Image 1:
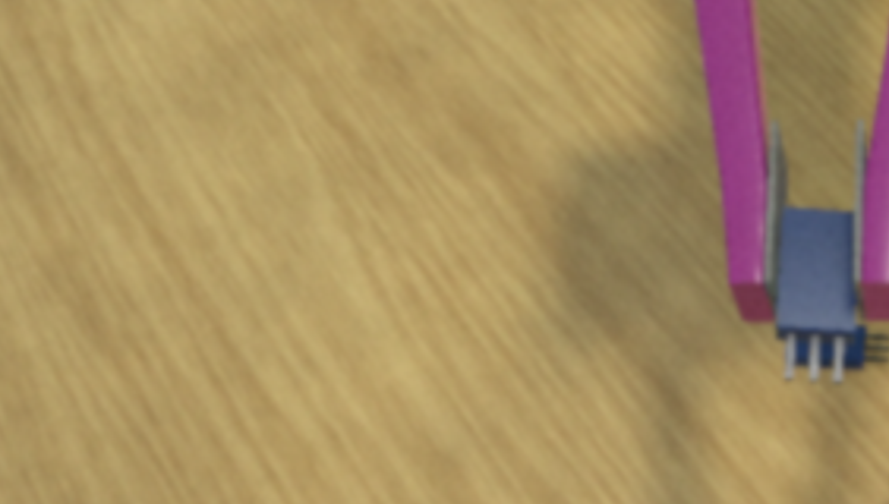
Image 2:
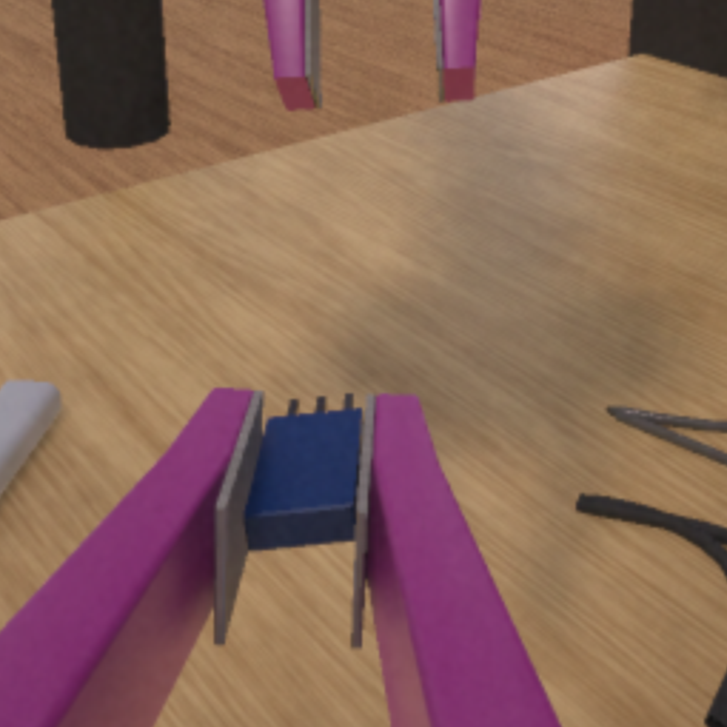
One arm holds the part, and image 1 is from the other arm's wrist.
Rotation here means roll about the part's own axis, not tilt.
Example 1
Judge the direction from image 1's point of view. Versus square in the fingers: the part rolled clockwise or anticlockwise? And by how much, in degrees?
9 degrees clockwise
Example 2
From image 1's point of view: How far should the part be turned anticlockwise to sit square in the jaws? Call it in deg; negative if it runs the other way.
9
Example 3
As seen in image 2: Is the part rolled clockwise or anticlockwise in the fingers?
anticlockwise
